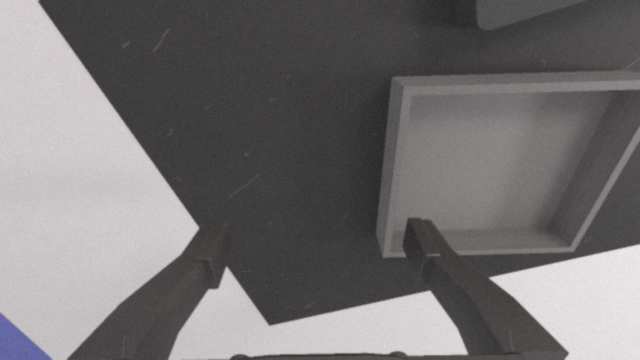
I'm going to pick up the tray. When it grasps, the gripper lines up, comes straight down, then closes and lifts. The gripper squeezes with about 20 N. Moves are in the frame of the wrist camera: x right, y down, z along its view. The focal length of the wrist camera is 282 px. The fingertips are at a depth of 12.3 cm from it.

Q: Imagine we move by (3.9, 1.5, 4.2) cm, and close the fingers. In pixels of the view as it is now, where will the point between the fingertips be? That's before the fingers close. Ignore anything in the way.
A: (385, 244)

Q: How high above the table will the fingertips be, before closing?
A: 2.7 cm

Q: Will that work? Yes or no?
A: No

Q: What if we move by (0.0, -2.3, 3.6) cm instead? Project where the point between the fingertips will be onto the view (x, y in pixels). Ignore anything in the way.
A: (318, 181)

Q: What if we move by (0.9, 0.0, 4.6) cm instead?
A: (333, 218)

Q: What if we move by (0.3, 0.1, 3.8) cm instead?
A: (323, 223)

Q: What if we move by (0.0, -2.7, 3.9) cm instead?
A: (318, 173)
